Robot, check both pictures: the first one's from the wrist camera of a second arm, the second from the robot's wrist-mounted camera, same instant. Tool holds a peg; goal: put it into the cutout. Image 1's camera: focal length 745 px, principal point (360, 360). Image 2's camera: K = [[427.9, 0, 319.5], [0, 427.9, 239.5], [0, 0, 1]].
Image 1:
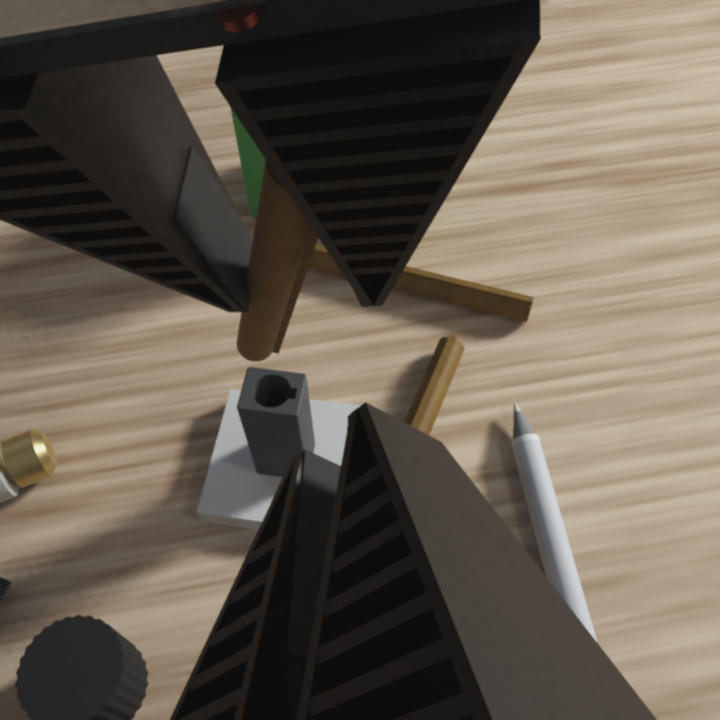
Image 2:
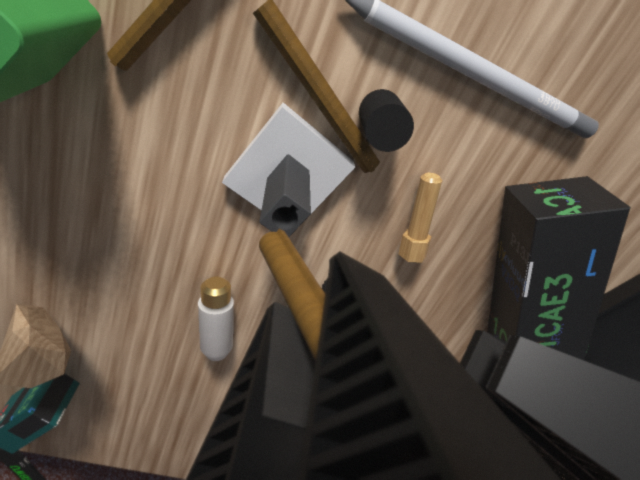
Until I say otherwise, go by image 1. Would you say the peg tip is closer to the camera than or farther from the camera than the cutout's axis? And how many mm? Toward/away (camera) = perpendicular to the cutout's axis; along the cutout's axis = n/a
farther, 3.8 mm

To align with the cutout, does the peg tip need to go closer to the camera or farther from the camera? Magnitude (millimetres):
closer, 3.8 mm

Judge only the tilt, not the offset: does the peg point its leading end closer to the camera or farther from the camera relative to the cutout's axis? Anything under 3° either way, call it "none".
farther

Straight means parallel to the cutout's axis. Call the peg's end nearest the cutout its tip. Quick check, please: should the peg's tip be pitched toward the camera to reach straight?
Yes

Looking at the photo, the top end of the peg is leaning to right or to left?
right

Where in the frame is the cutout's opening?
(271, 390)

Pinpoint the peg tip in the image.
(255, 343)

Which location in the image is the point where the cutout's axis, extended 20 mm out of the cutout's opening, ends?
(263, 350)

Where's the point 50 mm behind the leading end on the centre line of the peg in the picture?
(275, 259)

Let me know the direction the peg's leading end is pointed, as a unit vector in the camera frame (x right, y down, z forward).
[-0.21, 0.30, 0.93]

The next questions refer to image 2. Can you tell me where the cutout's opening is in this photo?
(285, 218)

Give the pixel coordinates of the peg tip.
(271, 243)

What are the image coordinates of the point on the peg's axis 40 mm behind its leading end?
(308, 309)

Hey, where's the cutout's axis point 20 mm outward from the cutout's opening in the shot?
(282, 245)

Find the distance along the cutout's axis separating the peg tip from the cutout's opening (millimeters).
17.9 mm

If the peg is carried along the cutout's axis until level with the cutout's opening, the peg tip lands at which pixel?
(274, 219)

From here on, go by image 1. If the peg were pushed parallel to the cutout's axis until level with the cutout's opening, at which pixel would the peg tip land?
(263, 380)
